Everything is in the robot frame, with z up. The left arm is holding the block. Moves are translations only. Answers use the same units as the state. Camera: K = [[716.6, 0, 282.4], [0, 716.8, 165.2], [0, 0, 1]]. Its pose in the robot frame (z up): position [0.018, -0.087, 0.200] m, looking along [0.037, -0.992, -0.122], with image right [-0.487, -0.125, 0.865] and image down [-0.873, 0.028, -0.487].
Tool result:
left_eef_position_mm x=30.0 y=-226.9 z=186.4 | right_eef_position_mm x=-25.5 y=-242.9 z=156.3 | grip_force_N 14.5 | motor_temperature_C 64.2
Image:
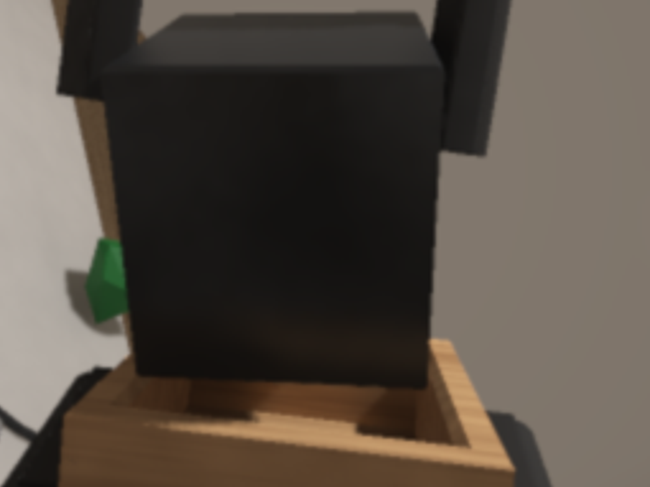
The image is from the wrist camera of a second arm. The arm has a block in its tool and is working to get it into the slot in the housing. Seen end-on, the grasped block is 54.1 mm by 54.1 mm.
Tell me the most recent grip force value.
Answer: 14.5 N

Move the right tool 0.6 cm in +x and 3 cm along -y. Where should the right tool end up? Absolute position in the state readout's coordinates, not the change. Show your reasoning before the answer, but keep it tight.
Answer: Now at x=-25.5 y=-242.9 z=156.3
Move by x=6.0 y=-30.0 z=0.0
x: -25.5 + 6.0 = -19.5
y: -242.9 - 30.0 = -272.9
z: 156.3 + 0.0 = 156.3
Answer: x=-19.5 y=-272.9 z=156.3
